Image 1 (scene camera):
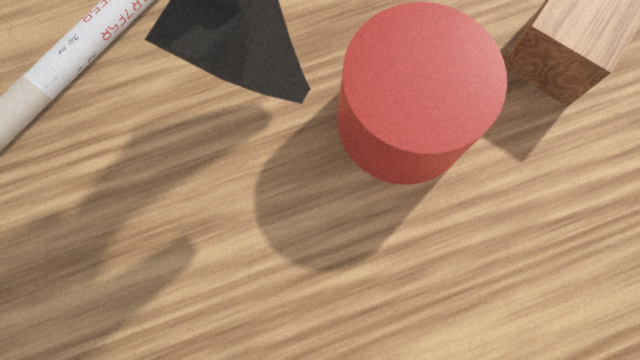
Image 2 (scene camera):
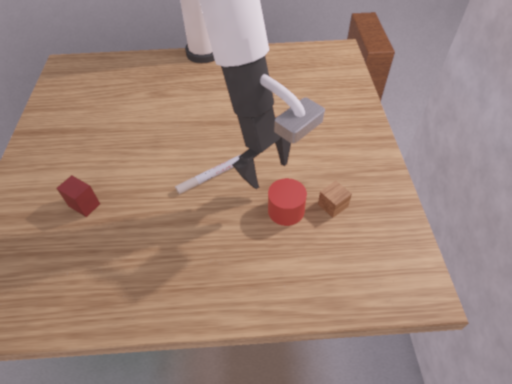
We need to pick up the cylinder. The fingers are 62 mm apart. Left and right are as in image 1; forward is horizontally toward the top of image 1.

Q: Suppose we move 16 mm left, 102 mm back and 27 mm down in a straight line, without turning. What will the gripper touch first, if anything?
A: The cylinder
